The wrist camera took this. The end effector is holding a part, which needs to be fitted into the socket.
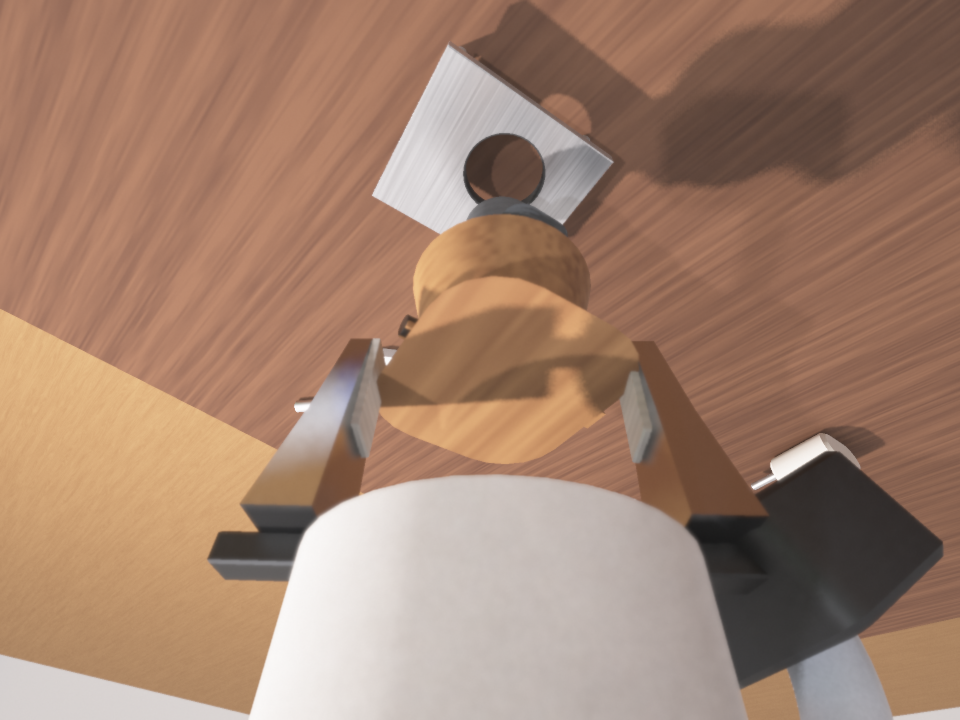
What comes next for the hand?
Swing the part's back end 2.7 degrees closer to the camera, pivoting on its leading end. Shift the part 0.010 m closer to the camera. Then push it straight in.
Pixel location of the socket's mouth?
(504,175)
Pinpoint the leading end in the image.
(501,229)
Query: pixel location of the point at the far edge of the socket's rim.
(503,211)
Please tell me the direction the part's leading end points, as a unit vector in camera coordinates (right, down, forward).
[0.04, -0.71, 0.70]
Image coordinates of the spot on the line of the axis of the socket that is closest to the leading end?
(503,200)
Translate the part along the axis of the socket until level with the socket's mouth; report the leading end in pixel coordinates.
(502,203)
